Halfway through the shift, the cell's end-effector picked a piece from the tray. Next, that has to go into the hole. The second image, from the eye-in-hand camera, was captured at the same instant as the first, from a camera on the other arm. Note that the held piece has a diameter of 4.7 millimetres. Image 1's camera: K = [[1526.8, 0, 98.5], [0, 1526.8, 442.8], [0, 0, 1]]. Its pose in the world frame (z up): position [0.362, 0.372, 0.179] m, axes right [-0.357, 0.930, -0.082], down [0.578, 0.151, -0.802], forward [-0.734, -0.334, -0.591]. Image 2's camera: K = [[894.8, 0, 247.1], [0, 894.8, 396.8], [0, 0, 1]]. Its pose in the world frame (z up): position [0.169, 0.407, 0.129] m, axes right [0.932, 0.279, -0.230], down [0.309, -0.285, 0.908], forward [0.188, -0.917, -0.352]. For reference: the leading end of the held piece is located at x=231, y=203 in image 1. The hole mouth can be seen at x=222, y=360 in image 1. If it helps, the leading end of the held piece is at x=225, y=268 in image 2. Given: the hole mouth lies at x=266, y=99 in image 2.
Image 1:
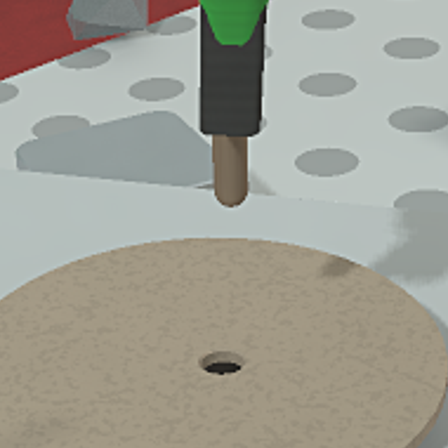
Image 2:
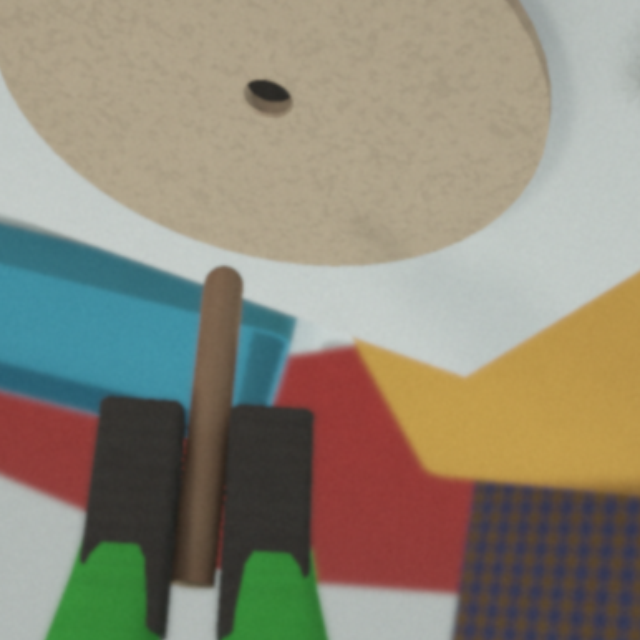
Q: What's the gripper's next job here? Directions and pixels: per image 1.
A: Tilt the piece's back end 9 deg to the far side, pivoting on its tip. Shift the piece 2.2 mm left and 1.2 mm to the far side. Then slide it straight in.
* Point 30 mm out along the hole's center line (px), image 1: x=215, y=179
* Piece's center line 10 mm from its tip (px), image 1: x=229, y=142
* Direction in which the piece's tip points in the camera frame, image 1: [0.09, 0.70, 0.70]
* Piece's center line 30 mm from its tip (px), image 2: x=199, y=518
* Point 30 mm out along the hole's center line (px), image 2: x=210, y=299
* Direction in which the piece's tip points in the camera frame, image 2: [0.08, -0.93, 0.36]
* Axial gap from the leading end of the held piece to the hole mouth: 26.8 mm
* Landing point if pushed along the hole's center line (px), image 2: x=275, y=89
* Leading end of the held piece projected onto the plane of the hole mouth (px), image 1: x=237, y=364
